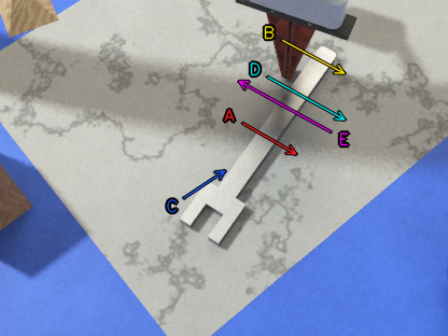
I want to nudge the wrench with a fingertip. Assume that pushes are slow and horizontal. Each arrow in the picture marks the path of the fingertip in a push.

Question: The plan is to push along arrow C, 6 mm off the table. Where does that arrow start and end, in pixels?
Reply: From (183, 198) to (224, 171)

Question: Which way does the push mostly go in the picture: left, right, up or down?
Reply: right

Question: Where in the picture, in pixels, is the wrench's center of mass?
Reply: (262, 145)

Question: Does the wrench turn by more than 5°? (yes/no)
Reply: no
